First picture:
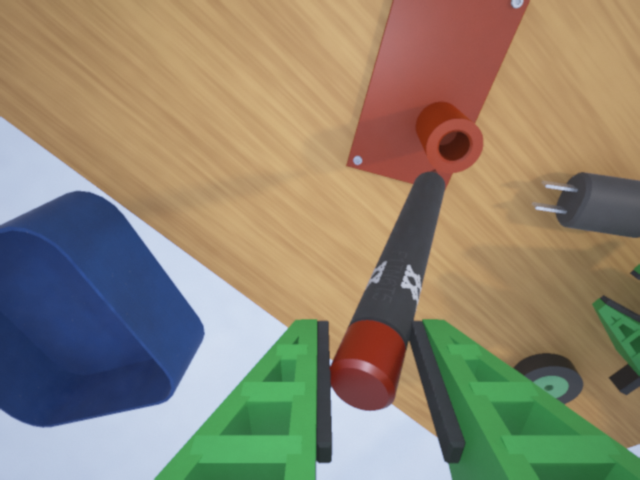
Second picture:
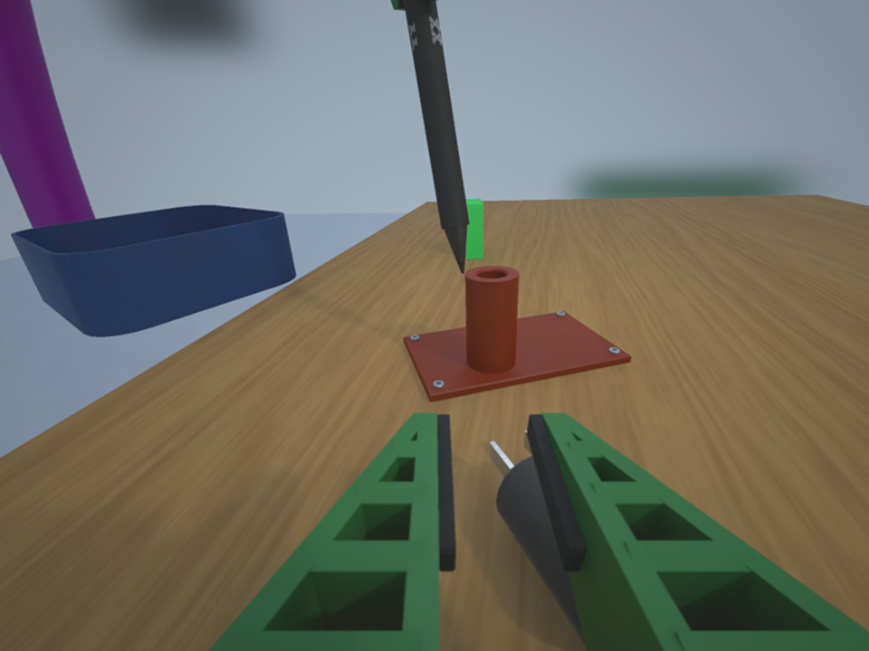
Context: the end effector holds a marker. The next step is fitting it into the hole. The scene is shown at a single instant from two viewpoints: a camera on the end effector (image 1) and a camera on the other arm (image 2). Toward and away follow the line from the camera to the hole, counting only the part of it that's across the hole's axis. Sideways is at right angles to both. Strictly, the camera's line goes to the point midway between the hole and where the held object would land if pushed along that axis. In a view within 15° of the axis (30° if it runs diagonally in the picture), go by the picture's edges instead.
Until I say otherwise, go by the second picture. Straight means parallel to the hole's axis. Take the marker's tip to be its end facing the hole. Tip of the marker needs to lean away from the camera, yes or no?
Yes

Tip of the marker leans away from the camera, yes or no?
No

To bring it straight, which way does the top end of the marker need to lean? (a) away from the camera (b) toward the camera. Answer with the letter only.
b

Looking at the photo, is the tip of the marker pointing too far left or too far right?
It's pointing too far right.

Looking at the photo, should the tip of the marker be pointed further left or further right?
It should be pointed further left.

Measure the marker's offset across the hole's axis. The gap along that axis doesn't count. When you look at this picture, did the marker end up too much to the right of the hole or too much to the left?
left

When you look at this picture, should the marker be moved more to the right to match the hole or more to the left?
right
